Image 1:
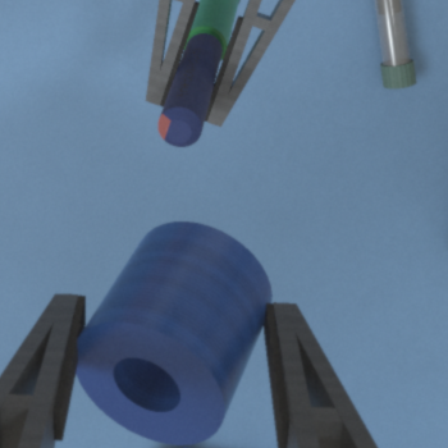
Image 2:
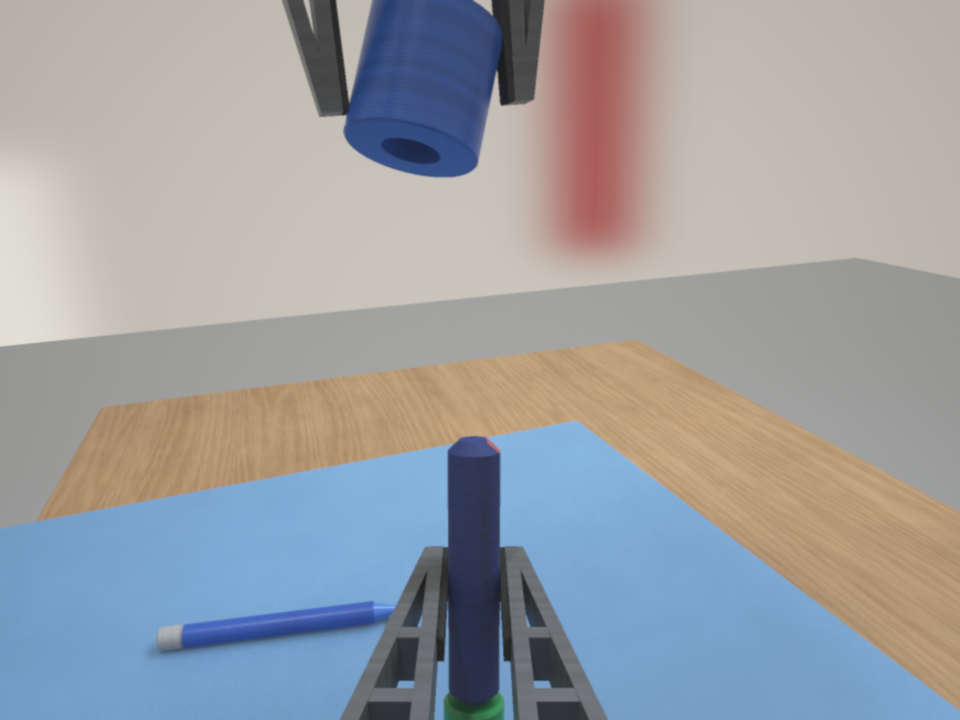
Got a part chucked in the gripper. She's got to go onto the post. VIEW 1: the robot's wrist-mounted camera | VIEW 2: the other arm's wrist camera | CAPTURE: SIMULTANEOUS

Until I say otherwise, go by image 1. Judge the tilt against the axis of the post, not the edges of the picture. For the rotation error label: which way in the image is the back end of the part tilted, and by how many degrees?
Left, 12°
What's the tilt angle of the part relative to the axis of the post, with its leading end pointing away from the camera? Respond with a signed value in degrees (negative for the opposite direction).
-11
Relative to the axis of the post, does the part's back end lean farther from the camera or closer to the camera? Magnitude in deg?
farther, 11°
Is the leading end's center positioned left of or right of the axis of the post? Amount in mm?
right, 9.1 mm
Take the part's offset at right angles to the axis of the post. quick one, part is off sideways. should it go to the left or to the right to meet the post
to the left
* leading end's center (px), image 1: [203, 278]
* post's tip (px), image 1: [178, 131]
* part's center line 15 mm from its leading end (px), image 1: [159, 361]
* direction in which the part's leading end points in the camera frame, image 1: [0.38, -0.47, 0.80]
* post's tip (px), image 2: [473, 439]
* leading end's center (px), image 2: [410, 151]
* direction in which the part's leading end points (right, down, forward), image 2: [-0.19, 0.98, -0.09]
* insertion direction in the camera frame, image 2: [0.00, 0.99, 0.11]
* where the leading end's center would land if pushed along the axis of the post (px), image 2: [413, 442]
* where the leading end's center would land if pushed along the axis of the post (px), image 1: [230, 137]
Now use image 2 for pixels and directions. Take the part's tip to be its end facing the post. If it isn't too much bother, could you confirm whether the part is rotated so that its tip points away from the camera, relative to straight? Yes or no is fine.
No
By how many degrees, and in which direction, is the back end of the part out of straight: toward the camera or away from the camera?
11°, away from the camera
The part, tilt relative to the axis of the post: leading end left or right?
left
